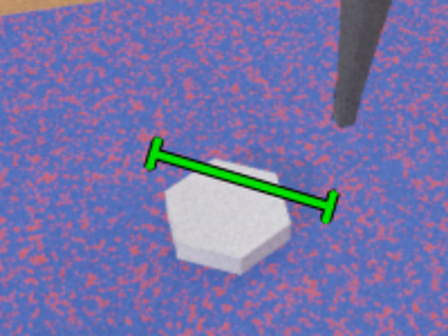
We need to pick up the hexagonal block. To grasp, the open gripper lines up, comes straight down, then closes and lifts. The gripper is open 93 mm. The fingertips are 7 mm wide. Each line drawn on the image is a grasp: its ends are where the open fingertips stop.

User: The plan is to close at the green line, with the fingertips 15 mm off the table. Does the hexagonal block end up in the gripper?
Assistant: No.
